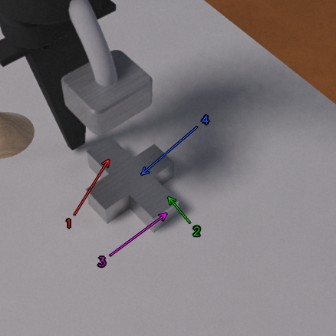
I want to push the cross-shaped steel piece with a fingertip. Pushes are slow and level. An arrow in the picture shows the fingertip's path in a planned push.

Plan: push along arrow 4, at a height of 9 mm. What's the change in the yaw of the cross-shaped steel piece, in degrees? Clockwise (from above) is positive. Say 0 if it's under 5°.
0
